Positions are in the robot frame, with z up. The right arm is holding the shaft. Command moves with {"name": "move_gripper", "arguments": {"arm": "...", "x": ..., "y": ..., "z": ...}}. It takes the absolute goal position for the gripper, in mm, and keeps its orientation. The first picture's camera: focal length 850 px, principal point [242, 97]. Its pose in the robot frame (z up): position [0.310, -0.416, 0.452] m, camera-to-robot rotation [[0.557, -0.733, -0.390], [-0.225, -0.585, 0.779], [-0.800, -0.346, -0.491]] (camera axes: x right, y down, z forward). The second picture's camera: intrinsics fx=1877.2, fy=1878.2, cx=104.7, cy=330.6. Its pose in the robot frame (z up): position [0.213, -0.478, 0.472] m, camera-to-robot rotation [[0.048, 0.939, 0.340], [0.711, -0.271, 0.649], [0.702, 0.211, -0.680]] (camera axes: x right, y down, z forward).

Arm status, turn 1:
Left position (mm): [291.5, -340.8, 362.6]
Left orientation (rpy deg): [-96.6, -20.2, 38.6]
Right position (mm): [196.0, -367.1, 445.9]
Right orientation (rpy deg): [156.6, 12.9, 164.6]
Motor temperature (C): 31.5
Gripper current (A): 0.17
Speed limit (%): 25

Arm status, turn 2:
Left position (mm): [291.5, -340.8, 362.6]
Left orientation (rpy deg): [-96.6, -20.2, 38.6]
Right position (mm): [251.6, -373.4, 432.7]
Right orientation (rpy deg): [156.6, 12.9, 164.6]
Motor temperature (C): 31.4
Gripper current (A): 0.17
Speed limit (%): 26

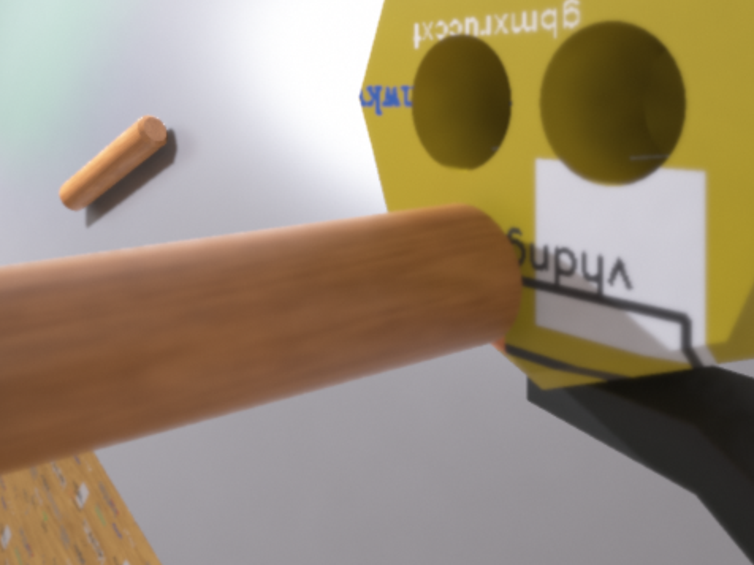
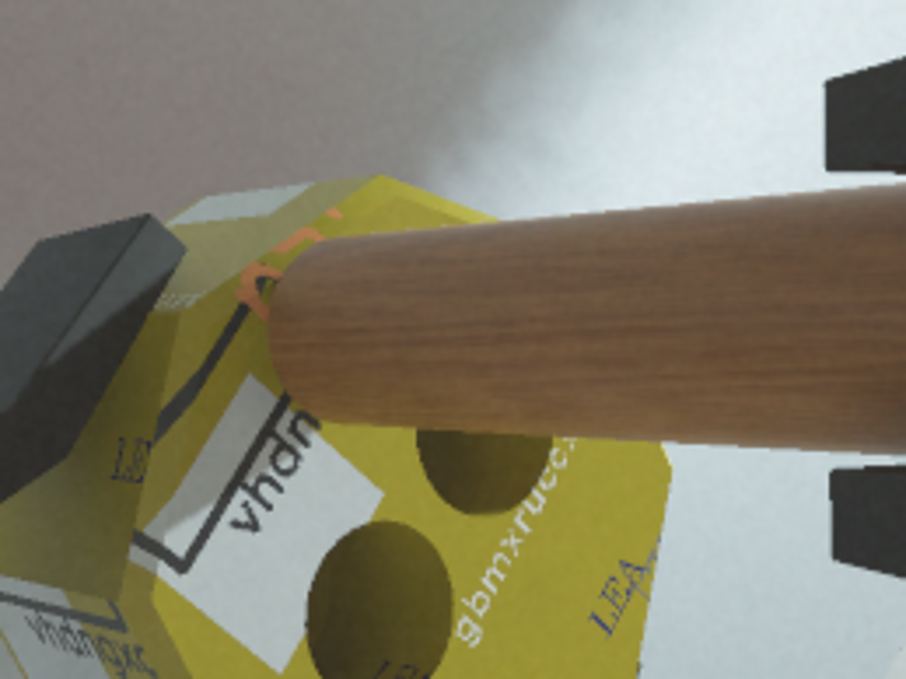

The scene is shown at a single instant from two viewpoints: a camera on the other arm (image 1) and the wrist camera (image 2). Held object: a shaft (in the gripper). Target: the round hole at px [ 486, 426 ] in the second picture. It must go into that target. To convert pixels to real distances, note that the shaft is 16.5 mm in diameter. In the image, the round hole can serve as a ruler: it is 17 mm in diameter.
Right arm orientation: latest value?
[156.6, 12.9, 164.6]
